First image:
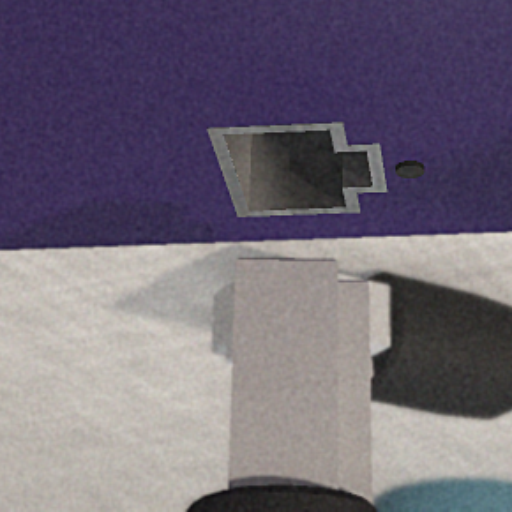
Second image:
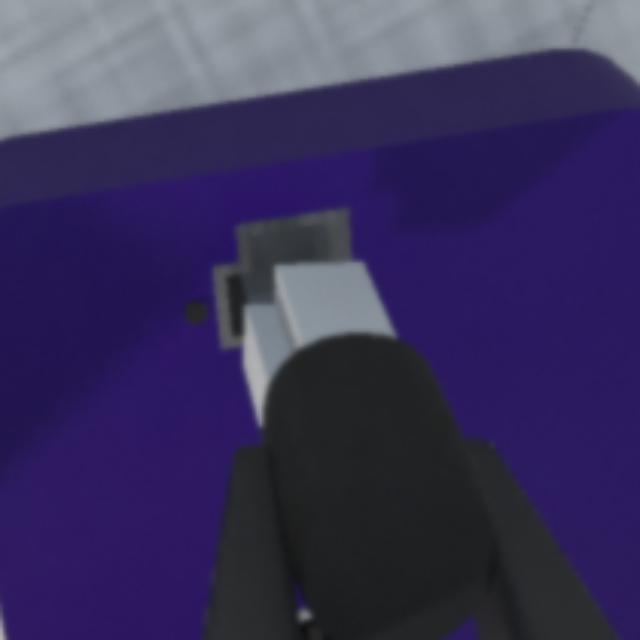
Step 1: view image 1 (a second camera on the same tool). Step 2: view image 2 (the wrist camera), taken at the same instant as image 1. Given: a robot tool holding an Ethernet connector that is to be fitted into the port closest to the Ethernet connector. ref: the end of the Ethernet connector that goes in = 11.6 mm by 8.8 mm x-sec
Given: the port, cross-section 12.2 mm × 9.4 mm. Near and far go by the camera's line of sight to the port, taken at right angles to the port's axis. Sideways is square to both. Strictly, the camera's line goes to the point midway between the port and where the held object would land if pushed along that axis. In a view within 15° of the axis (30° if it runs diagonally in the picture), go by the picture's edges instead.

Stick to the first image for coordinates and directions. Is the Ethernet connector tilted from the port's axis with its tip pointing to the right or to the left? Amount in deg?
0°
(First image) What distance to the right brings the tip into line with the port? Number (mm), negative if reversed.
-0.1
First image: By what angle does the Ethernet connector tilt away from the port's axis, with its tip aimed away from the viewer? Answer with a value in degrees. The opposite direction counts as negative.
1
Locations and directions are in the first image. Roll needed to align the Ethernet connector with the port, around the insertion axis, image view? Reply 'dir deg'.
ccw 7
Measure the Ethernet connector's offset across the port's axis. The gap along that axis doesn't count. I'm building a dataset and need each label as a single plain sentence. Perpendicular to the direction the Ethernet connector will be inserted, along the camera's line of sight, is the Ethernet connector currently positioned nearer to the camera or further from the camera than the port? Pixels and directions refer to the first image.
It is positioned further from the camera.
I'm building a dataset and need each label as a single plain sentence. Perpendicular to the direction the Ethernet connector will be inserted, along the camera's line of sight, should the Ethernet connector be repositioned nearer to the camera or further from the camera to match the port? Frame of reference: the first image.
It should be repositioned nearer to the camera.
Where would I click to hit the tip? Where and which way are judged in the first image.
x=286, y=292
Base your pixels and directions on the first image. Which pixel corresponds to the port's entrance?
x=287, y=171
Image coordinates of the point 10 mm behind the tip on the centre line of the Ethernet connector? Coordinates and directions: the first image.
x=283, y=438
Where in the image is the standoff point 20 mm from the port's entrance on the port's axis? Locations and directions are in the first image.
x=281, y=457
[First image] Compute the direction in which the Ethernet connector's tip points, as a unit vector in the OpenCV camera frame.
[0.00, -0.83, 0.56]
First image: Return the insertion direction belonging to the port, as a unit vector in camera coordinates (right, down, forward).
[0.01, -0.84, 0.54]
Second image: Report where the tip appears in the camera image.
x=314, y=330
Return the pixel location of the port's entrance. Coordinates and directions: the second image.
x=298, y=296
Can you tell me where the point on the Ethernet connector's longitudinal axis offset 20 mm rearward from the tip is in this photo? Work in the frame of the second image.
x=359, y=457
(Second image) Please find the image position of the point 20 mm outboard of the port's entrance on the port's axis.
x=339, y=405
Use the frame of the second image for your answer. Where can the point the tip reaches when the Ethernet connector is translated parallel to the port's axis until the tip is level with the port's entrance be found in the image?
x=297, y=287
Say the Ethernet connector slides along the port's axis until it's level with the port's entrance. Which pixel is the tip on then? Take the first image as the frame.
x=288, y=176
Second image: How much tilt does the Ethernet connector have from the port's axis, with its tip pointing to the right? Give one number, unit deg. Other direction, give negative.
1
